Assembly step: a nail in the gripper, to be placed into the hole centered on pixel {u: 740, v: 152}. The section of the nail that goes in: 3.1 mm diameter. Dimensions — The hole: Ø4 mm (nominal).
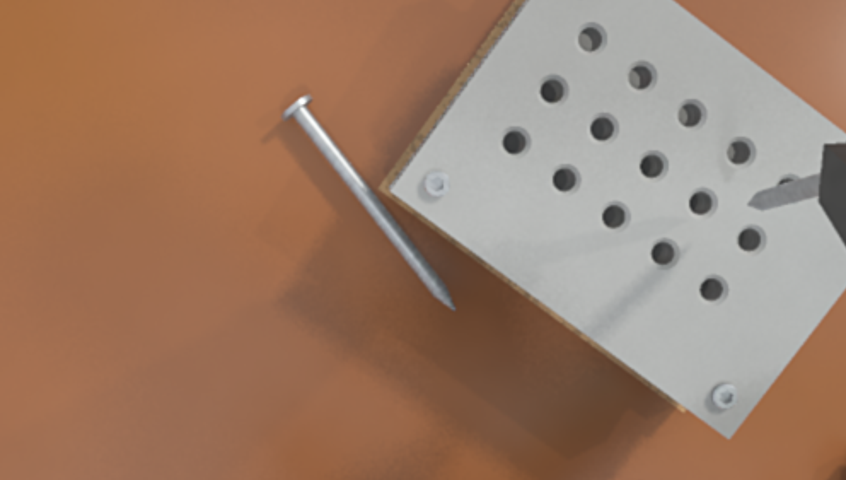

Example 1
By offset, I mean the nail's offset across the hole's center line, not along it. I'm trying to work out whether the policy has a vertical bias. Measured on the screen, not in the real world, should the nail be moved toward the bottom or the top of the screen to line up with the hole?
Top
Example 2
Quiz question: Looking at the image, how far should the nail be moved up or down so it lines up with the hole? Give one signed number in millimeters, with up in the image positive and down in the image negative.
+8.3 mm
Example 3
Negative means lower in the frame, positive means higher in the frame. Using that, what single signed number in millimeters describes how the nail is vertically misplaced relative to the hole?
-8.3 mm
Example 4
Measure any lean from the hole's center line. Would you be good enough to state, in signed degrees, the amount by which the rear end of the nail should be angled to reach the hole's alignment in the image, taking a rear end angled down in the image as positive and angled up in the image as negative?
+10°
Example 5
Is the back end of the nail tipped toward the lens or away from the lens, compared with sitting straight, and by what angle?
Away from the lens, 4°
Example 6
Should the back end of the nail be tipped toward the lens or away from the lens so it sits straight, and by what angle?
Toward the lens, 4°
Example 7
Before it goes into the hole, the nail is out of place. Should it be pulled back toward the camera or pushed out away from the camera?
Pushed out
